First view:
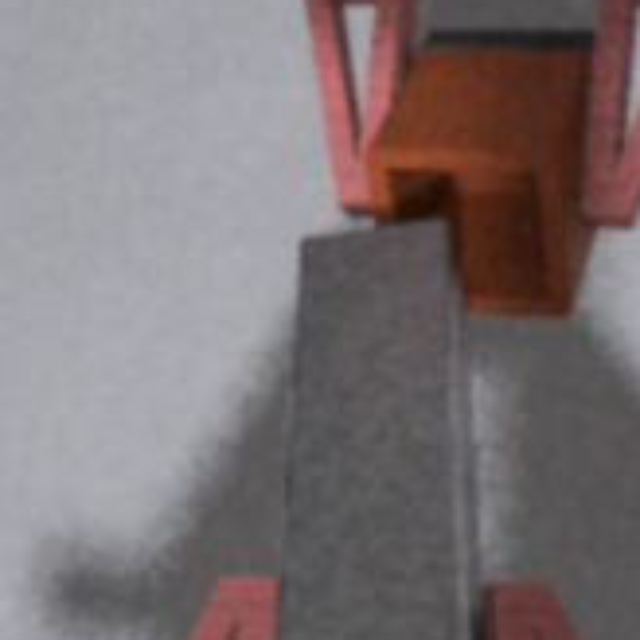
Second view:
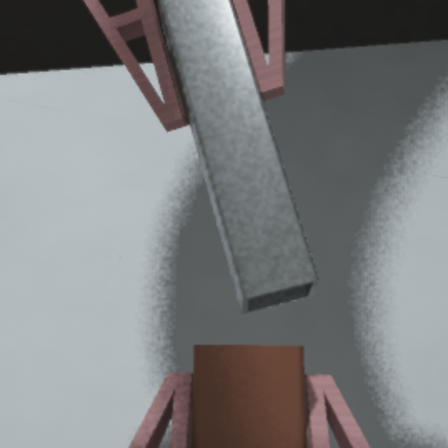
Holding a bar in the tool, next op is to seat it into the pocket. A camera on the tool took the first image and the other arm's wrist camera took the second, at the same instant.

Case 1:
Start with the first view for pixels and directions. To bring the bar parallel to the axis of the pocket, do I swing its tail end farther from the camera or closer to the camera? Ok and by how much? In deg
5 degrees farther
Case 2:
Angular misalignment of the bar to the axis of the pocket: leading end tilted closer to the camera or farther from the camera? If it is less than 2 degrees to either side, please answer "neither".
Farther
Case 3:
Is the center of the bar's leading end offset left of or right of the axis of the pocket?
Left
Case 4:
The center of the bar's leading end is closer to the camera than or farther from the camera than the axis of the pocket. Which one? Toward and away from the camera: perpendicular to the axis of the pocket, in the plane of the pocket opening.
Farther
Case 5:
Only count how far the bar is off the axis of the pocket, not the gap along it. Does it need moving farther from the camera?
No.
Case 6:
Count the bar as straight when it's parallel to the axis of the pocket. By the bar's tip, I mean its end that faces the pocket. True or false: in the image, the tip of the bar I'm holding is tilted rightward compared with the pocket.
False
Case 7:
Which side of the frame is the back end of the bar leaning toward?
Right
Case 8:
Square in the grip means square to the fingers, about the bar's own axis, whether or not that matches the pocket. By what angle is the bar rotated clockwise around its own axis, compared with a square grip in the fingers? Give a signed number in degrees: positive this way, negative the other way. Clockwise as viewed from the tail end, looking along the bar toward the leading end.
-9
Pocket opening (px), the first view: (468, 234)
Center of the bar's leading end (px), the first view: (385, 289)
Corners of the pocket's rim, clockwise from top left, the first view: (385, 167), (536, 172), (551, 300), (404, 292)
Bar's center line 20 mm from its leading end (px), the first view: (384, 420)
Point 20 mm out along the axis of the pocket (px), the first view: (419, 352)
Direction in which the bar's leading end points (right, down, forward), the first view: [0.08, -0.54, 0.84]
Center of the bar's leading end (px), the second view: (279, 297)
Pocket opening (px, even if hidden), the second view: (248, 351)
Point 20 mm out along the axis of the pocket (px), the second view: (247, 249)
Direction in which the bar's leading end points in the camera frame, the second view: [0.24, 0.91, -0.34]
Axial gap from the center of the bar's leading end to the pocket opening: 1.03 cm
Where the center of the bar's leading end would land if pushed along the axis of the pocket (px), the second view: (280, 351)
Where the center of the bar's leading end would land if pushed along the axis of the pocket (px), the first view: (411, 231)
